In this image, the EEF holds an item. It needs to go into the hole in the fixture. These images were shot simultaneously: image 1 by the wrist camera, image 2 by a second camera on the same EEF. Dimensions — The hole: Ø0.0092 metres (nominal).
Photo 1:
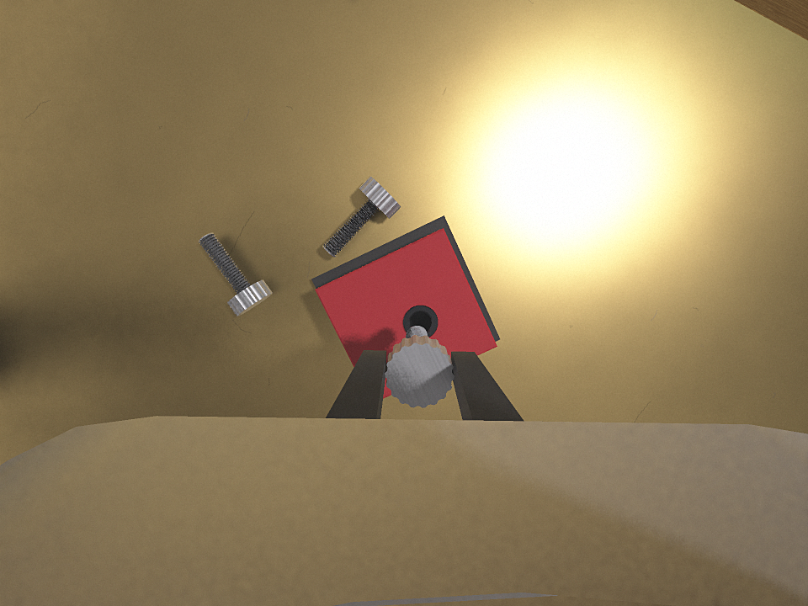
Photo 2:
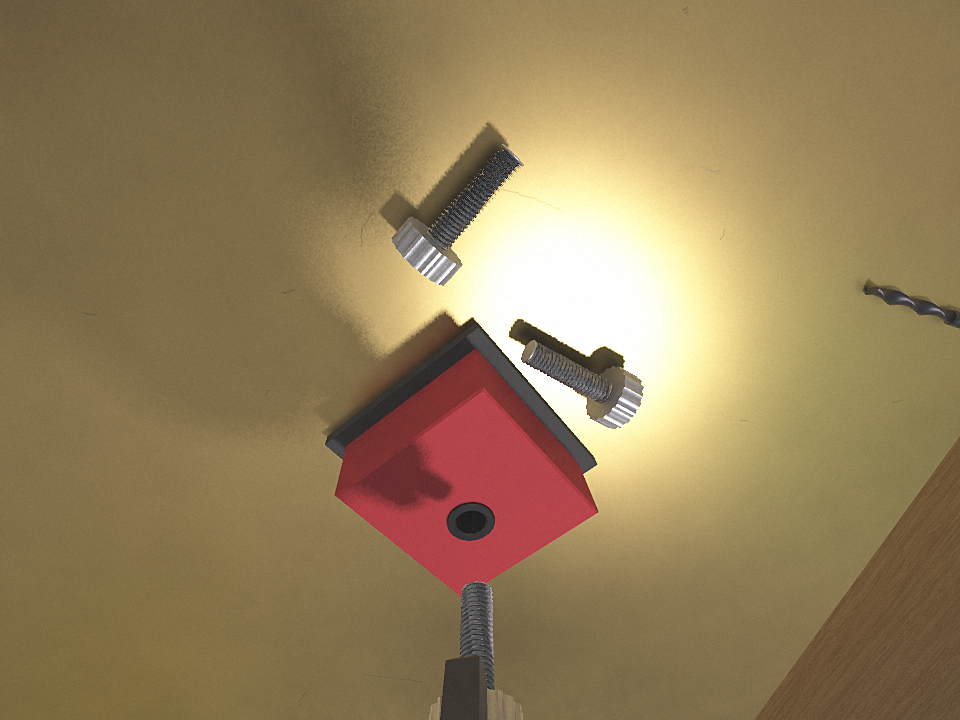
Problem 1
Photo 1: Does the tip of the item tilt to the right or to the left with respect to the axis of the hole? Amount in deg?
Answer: 0°
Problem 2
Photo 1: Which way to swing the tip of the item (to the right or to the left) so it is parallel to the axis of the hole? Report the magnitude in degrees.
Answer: 0°
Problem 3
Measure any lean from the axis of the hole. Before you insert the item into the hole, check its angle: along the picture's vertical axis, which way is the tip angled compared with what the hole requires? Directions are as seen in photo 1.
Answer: Up
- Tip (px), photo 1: (416, 335)
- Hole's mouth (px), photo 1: (420, 322)
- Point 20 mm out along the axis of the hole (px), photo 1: (422, 332)
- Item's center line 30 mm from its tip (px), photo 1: (418, 366)
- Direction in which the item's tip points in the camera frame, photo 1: [0.01, -0.22, 0.98]
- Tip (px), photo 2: (476, 591)
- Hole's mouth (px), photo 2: (471, 523)
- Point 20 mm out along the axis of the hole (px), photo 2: (476, 576)
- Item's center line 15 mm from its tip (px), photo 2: (476, 645)
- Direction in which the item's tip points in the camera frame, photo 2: [0.00, -0.45, 0.89]
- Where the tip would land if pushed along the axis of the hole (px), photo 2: (469, 517)
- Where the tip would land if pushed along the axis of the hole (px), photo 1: (415, 322)
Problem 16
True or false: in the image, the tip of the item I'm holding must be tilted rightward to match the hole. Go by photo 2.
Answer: False
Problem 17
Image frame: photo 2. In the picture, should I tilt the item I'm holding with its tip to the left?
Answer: Yes
